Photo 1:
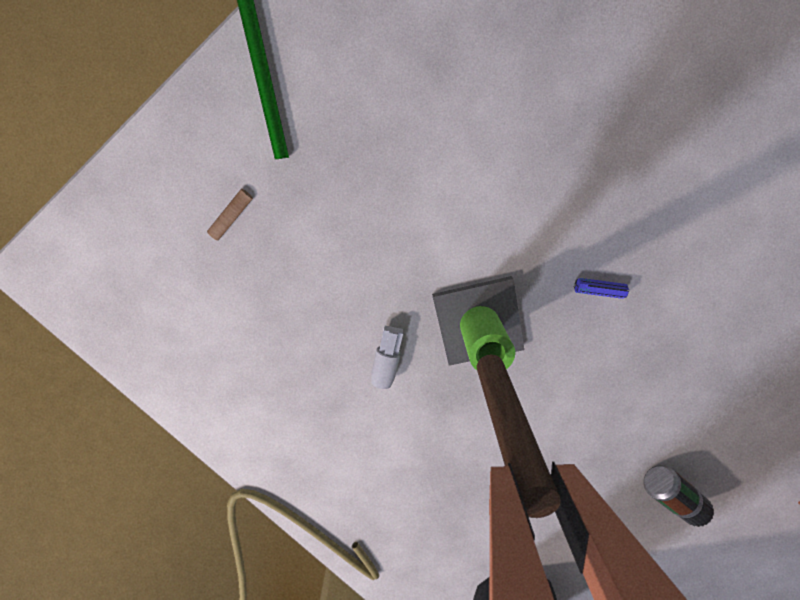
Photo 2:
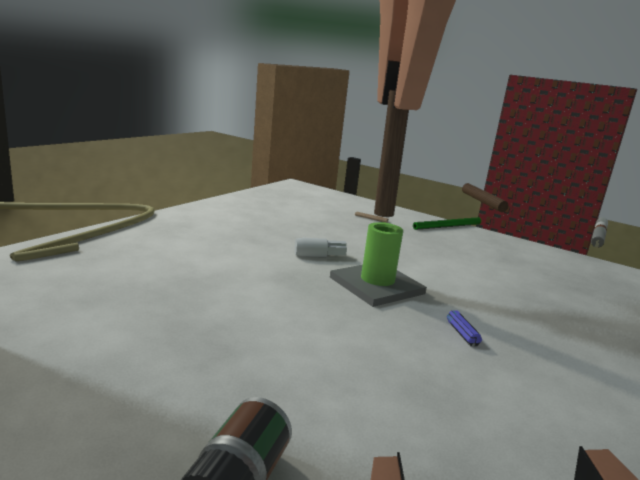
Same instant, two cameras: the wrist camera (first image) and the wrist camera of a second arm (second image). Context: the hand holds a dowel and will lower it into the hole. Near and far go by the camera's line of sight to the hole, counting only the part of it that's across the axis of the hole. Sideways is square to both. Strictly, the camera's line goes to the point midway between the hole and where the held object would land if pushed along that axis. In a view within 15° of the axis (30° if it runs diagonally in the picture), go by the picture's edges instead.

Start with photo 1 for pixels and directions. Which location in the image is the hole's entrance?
(492, 354)
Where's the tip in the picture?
(490, 366)
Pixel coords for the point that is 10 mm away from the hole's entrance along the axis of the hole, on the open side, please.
(496, 365)
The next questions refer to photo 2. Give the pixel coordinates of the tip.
(383, 214)
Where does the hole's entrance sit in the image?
(385, 228)
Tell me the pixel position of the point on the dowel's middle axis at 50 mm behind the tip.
(394, 138)
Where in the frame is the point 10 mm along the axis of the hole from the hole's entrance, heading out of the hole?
(388, 213)
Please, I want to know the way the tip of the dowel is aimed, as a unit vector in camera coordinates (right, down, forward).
[-0.09, 0.94, 0.34]
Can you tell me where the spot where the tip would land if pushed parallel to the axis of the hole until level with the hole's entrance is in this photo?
(382, 226)
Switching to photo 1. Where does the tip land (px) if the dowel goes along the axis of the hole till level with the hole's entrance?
(486, 357)
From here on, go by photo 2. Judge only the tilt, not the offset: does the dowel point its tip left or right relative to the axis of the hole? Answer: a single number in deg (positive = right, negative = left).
1
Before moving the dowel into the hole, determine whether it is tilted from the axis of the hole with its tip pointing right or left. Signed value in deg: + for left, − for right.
-1
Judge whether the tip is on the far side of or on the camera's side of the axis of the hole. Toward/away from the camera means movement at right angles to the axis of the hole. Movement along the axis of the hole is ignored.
Far side
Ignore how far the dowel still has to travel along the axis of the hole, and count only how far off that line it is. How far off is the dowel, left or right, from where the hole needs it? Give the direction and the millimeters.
3 mm left
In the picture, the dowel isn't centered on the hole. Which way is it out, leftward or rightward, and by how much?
Leftward, 3 mm
